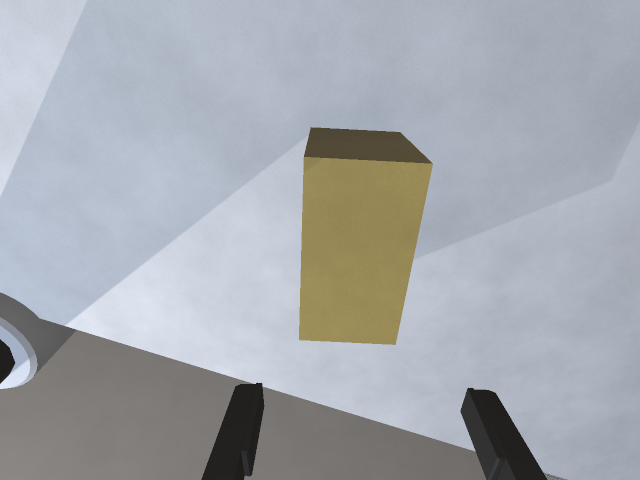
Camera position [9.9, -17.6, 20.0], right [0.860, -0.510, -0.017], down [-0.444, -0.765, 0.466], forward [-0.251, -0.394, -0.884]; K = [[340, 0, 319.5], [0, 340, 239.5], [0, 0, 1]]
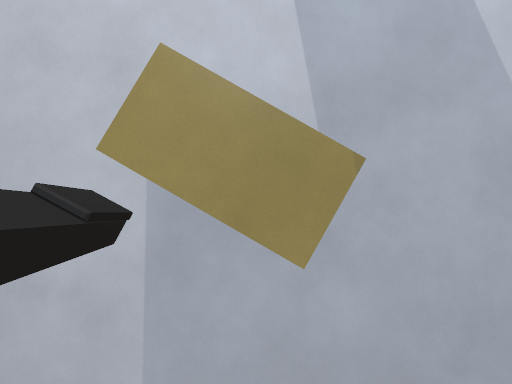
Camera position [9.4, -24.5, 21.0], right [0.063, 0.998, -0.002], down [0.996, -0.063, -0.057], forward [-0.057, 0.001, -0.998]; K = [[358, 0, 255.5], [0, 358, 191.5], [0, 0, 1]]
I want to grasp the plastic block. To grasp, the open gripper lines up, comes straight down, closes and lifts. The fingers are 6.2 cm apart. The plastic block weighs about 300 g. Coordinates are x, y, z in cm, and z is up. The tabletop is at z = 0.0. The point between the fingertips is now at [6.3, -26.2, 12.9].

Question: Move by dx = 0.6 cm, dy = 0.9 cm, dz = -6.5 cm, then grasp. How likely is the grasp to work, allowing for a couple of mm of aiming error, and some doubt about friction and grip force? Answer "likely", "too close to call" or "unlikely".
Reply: likely
